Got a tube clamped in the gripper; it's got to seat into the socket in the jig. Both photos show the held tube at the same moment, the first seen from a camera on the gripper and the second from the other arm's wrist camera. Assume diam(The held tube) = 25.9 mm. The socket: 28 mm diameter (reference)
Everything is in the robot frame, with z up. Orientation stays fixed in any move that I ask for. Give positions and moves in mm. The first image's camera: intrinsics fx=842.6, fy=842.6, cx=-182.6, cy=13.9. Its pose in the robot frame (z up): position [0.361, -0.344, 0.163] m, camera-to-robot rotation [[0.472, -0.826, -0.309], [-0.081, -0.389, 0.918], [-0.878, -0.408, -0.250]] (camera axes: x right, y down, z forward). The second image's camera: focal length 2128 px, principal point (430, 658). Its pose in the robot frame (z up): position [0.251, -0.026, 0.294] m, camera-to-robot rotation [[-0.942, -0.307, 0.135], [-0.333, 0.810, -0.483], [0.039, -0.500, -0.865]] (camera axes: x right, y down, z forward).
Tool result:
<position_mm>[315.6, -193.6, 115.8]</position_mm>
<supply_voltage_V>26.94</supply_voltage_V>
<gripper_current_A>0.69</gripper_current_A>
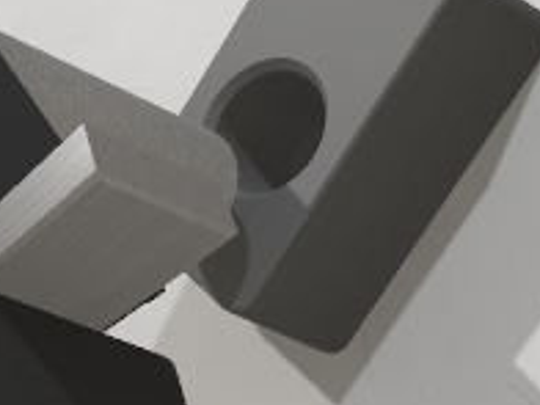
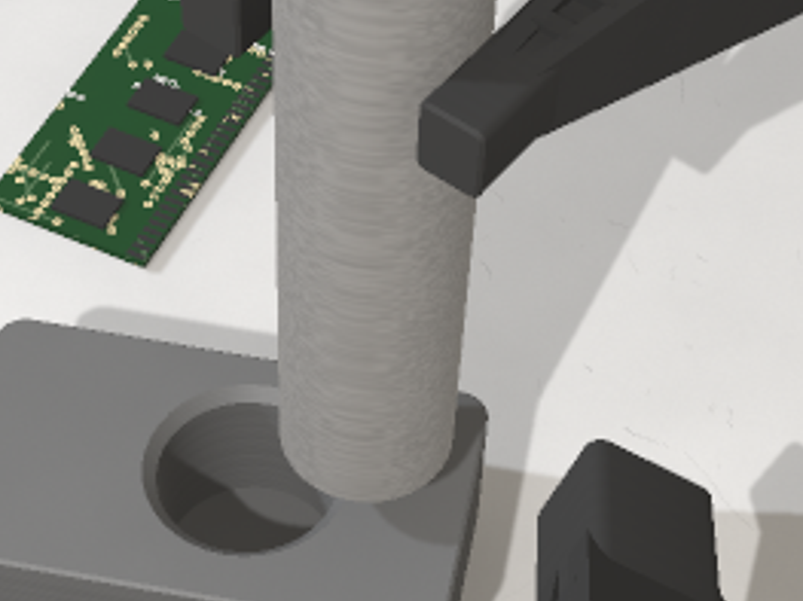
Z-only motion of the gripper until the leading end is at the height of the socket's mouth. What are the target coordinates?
[315.6, -193.6, 105.5]

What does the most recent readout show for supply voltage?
26.94 V
